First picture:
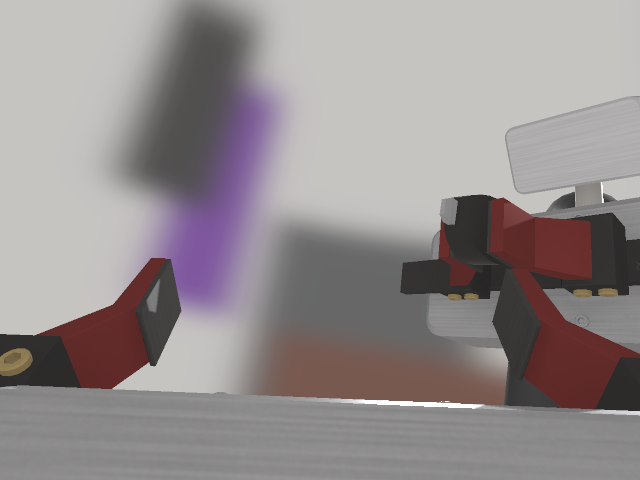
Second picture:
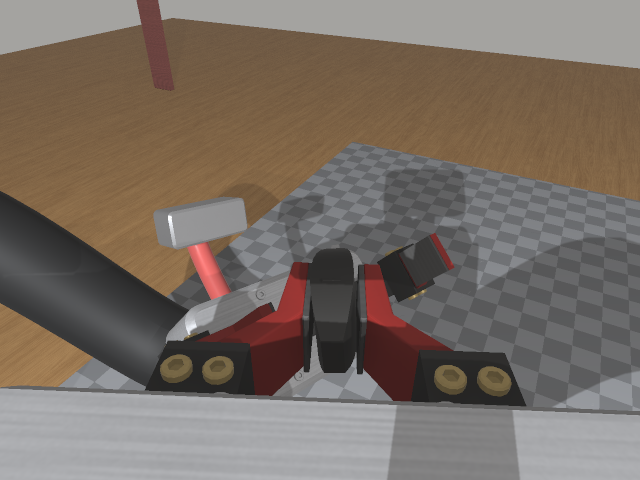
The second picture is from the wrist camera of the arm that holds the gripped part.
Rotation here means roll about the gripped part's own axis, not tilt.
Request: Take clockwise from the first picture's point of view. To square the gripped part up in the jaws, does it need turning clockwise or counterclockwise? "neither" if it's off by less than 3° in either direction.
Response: Counterclockwise
